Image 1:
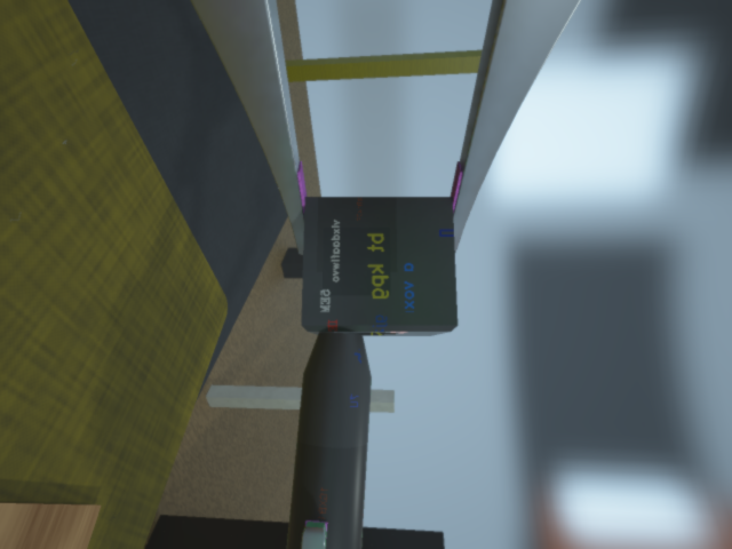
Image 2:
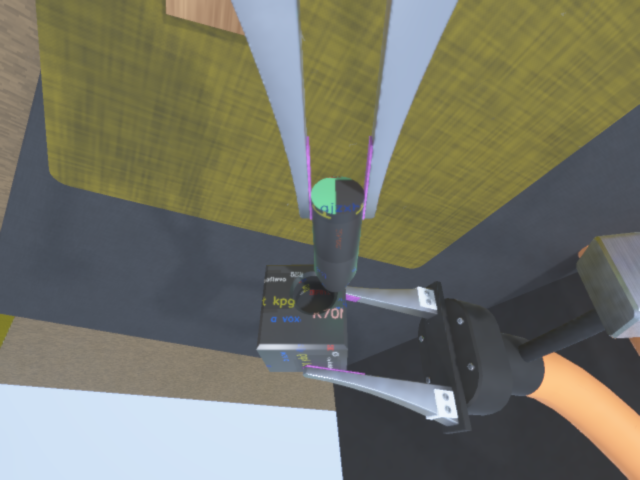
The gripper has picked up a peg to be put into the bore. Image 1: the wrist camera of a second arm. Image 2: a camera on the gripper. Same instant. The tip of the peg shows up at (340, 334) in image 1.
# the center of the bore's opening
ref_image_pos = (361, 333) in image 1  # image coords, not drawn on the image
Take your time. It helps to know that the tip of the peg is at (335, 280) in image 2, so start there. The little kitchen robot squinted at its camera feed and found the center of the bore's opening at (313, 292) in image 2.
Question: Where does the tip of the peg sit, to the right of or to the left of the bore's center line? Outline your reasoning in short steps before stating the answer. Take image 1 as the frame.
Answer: Tip at (340, 334), bore at (361, 333)
Gap along the axis ≈ 0.7 mm
Pushed straight in, it lands at (340, 332)
Its miss has a component of 20.6 px to the left
Scale that way ≈ 2.7 px/mm
Offset = 20.6 / 2.7 = 7.6 mm
So: Left
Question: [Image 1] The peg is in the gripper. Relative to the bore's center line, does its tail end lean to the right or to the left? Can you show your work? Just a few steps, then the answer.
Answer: Tip at (340, 334)
50 mm back along its center line: (329, 487)
If it were straight, that would be at (339, 486)
The difference has a component of 10.0 px to the left
At about 3.03 px/mm, that's 10.0 / 3.03 = 3.3 mm
Its tail end leans asin(3.3 / 50) = 4° that way, so its tip points to the right
So: Left
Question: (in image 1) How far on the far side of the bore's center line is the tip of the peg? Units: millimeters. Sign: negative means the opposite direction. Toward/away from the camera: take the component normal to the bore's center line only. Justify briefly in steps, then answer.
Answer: Image 1: tip at (340, 334), bore at (361, 333)
Image 2: tip at (335, 280), bore at (313, 292)
Let g be the gap along the axis, d the offset away from image 1's camera, and s the offset to the right in image 1
s ≈ -7.6 mm
In image 1 it looks 0.2 mm out along the axis: 1.0 g + 0.04 d = 0.2
In image 2 it looks 13.6 mm across the axis (right is positive): -0.99 d - 0.17 s = 13.6
Solving: g = 0.7 mm, d = -12.4 mm
So: -12.4
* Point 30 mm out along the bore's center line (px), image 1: (361, 415)
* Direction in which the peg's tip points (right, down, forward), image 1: [0.06, -0.98, 0.21]
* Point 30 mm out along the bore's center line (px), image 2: (310, 266)
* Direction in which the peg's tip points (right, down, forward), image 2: [0.02, 0.62, 0.78]
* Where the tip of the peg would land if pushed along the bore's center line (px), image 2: (335, 281)
